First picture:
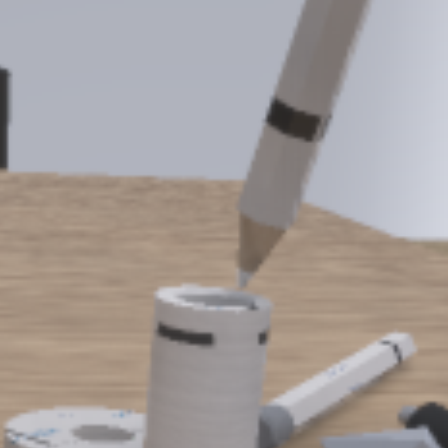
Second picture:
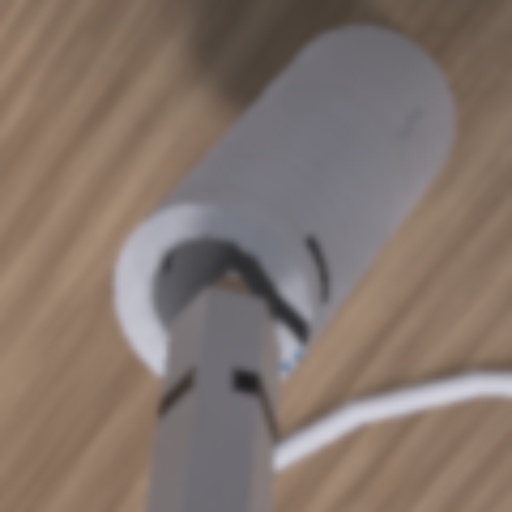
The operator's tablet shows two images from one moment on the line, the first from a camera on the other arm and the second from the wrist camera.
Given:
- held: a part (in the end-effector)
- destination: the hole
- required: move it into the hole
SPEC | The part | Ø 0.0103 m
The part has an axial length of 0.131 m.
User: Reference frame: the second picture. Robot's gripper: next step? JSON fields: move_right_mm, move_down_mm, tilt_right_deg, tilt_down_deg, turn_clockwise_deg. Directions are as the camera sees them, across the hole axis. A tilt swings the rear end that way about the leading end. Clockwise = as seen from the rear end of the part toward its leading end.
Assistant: {"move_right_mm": -2.8, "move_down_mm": 3.8, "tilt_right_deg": -16, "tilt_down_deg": -2, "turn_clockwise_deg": 0}
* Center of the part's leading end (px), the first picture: (240, 286)
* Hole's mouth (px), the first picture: (213, 298)
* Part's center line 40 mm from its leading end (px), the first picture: (321, 50)
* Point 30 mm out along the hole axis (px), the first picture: (231, 110)
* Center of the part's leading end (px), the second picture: (232, 276)
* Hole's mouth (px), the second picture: (211, 303)
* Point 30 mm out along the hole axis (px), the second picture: (100, 437)
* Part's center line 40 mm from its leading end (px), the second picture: (212, 484)
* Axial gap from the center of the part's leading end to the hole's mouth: 1.9 mm
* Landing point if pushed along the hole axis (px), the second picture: (238, 268)
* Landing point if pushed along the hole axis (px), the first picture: (239, 298)
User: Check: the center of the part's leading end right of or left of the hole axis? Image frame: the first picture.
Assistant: Right
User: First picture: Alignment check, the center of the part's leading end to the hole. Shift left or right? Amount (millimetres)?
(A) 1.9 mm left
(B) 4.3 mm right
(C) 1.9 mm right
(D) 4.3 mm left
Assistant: D
